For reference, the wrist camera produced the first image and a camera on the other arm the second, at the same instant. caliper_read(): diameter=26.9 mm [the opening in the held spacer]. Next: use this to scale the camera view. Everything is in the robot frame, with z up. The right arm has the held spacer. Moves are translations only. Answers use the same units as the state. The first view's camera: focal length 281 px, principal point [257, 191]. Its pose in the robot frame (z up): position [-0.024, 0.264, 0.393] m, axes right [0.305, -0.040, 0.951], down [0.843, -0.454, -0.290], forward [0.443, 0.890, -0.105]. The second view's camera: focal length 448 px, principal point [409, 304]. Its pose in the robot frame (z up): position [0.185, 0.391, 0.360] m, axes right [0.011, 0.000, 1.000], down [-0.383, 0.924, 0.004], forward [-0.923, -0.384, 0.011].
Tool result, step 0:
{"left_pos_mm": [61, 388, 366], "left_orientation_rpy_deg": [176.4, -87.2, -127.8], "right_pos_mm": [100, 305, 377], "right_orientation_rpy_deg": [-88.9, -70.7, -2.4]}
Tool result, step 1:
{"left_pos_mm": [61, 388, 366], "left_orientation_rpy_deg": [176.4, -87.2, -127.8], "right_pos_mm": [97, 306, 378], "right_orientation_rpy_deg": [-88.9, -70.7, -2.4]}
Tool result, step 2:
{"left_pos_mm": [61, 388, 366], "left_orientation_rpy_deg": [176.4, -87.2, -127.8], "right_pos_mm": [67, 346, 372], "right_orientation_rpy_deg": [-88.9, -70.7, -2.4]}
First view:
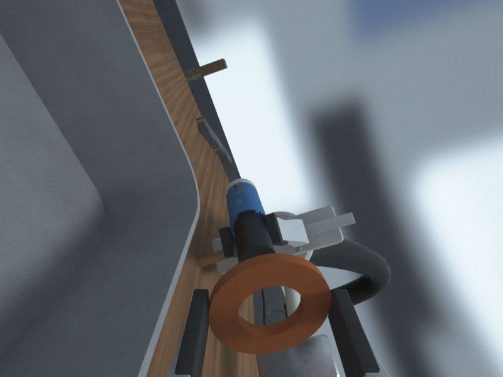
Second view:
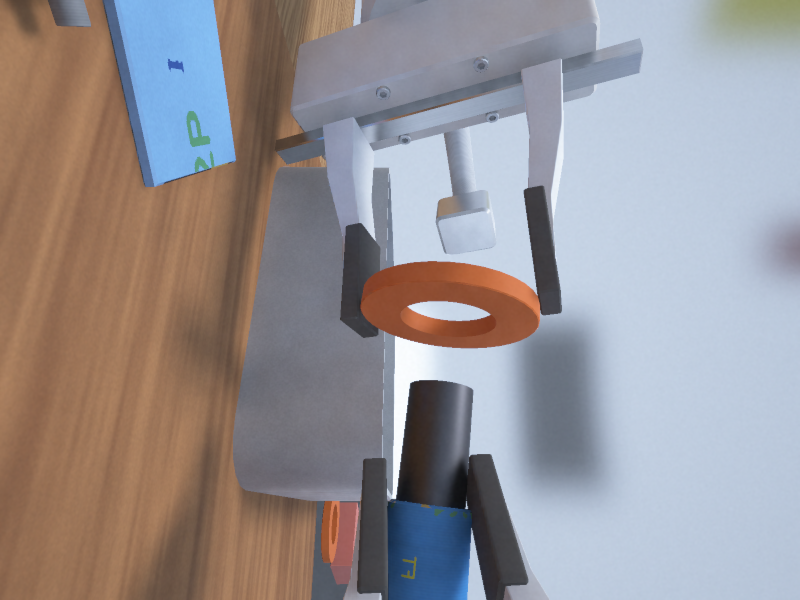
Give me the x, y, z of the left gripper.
[61, 388, 366]
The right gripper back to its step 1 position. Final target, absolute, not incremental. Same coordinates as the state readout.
[97, 306, 378]
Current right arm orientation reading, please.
[-88.9, -70.7, -2.4]
